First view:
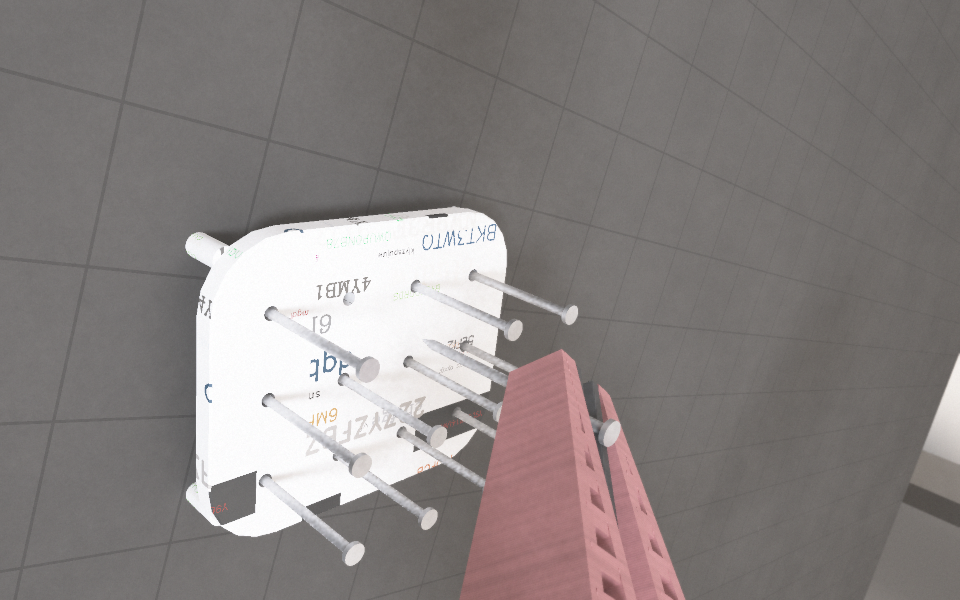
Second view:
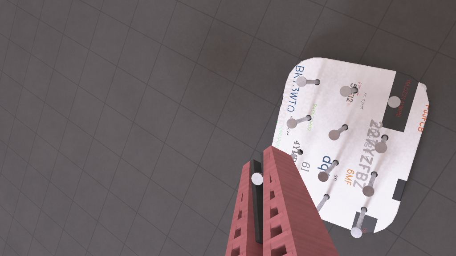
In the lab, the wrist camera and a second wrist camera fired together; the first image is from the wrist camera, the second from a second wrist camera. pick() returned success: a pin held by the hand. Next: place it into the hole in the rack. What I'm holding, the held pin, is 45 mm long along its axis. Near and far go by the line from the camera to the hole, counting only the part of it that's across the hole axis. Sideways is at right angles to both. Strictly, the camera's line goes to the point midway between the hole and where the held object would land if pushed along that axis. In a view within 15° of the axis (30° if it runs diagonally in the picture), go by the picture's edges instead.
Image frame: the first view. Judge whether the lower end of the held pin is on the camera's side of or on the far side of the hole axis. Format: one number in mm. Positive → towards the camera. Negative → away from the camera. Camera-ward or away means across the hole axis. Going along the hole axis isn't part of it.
-3.8

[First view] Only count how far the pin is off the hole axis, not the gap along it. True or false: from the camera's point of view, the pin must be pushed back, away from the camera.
False

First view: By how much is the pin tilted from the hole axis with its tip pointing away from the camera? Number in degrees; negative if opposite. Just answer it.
+1

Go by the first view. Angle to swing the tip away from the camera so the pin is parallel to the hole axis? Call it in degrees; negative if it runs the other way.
-1
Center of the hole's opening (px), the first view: (349, 298)
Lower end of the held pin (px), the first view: (422, 339)
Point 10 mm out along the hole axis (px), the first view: (380, 314)
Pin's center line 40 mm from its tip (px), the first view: (588, 422)
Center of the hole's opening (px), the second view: (300, 152)
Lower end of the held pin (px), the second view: (295, 154)
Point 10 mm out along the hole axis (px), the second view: (294, 155)
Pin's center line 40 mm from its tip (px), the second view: (262, 175)
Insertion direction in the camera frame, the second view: [0.44, -0.10, 0.89]
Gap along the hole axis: 19.4 mm
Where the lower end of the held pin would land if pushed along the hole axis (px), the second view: (306, 147)
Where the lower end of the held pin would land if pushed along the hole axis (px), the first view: (360, 307)

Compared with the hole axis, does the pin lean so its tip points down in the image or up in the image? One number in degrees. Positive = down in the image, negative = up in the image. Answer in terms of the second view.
-1

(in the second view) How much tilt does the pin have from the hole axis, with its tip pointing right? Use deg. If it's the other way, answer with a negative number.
+1
